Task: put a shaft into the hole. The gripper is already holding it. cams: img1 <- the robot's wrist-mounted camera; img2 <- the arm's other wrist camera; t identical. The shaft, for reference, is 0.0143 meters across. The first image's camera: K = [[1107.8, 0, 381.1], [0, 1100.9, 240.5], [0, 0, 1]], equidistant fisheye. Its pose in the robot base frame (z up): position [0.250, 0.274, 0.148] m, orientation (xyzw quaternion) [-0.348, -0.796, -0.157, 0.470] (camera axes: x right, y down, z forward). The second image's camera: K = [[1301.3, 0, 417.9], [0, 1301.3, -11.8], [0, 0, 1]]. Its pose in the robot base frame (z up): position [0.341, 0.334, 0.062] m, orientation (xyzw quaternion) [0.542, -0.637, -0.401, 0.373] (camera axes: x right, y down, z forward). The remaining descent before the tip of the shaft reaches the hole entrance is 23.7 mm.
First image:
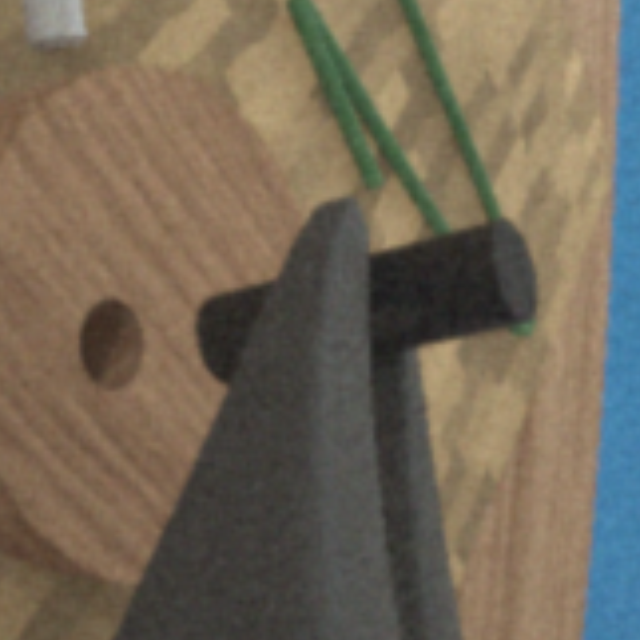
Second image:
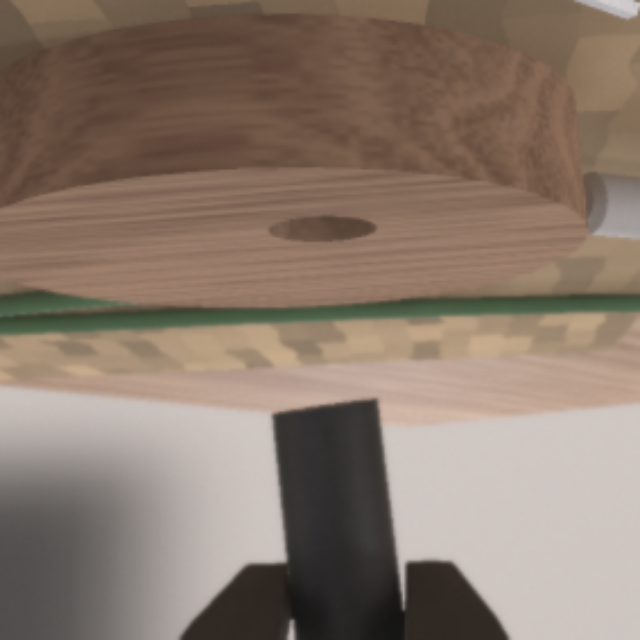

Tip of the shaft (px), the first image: (225,340)
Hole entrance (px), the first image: (112,344)
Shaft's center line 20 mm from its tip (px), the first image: (338,313)
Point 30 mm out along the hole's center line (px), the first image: (258,340)
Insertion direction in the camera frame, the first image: [-0.86, 0.08, 0.51]
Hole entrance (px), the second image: (322,229)
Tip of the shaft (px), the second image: (324,406)
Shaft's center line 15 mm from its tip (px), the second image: (338,526)
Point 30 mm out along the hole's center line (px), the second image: (325,456)
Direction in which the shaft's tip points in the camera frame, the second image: [-0.14, -0.96, 0.26]
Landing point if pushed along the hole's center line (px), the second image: (322,230)
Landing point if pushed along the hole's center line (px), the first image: (113,343)
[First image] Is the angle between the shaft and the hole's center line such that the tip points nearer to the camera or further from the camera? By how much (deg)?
2.8° nearer
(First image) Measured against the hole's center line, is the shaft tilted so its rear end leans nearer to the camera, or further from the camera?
Further
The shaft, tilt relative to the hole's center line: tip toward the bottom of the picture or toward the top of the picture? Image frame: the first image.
Down
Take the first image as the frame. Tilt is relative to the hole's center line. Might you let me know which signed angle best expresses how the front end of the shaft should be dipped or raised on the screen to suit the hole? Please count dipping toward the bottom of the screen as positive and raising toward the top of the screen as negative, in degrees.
-9.5°
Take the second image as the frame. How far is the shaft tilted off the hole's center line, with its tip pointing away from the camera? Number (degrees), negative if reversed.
-7.8
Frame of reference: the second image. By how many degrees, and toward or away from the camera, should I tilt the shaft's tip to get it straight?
7.8 degrees, away from the camera.
